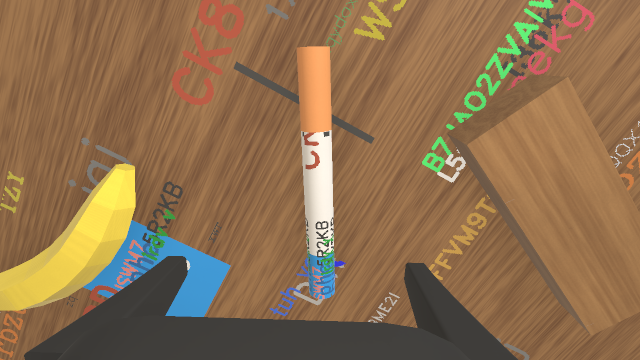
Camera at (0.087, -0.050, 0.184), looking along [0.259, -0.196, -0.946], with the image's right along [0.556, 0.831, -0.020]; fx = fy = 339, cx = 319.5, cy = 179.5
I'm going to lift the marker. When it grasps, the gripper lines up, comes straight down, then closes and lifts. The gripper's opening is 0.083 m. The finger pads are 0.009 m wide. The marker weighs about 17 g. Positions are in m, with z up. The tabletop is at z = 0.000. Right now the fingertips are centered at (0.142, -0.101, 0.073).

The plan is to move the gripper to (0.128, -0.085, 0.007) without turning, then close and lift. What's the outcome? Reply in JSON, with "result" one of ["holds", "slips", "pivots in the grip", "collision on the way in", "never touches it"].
{"result": "holds"}

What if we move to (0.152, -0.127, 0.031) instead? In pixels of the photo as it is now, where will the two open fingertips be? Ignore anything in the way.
(194, 258) and (353, 263)

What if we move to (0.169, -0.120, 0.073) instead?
(195, 333) and (396, 339)

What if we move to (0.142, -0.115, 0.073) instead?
(160, 281) and (373, 288)

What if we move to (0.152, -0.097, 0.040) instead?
(233, 237) and (406, 242)
